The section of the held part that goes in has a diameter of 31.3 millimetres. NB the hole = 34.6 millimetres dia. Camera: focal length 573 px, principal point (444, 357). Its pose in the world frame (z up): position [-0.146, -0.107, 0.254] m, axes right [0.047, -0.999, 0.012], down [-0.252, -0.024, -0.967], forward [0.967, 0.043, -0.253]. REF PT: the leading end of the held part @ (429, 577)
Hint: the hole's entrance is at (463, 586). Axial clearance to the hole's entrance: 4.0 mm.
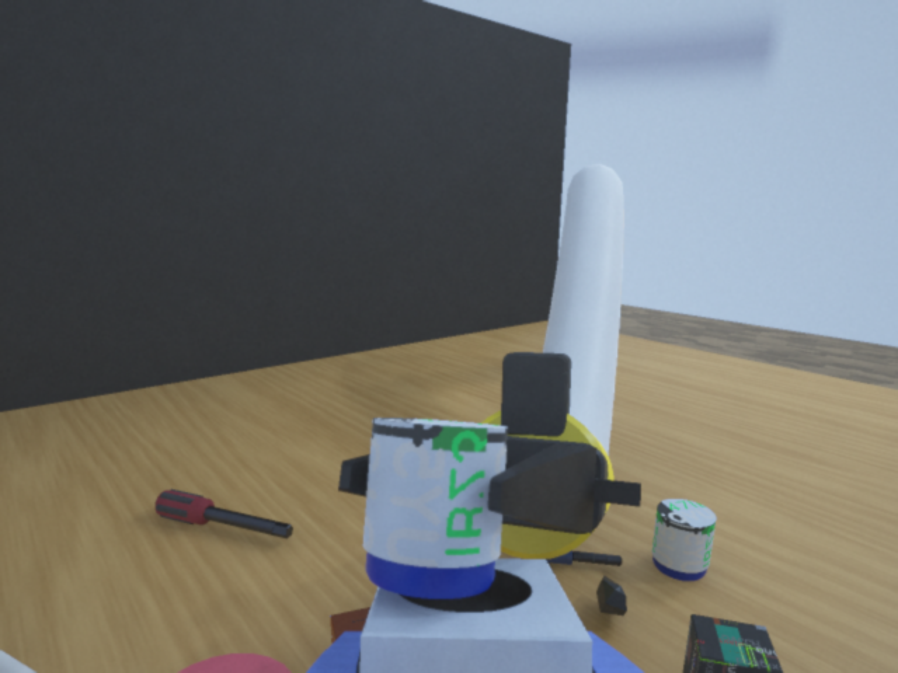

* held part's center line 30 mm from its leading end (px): (438, 453)
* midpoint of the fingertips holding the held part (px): (416, 485)
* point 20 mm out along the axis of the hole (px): (465, 506)
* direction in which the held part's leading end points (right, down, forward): [-0.07, 0.99, -0.08]
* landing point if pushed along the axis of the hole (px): (429, 594)
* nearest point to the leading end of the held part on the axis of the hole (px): (464, 570)
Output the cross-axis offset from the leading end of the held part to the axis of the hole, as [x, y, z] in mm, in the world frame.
[6.2, -8.4, -1.9]
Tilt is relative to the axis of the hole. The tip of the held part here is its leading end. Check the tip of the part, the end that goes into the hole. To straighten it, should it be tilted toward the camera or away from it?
Away from it
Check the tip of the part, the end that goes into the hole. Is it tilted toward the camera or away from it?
Toward the camera
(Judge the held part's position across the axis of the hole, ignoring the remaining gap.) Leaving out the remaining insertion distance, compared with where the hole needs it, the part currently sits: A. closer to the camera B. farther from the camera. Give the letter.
A
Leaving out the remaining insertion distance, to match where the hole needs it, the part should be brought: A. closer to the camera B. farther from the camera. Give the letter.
B
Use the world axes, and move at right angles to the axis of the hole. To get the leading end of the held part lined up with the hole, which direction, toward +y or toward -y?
-y
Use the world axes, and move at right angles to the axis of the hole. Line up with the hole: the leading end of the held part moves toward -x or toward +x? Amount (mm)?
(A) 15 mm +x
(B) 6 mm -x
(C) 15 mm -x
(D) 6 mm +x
D
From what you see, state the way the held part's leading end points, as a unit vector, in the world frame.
[-0.33, 0.04, -0.94]
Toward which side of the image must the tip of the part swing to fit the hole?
Right
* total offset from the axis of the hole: 11 mm
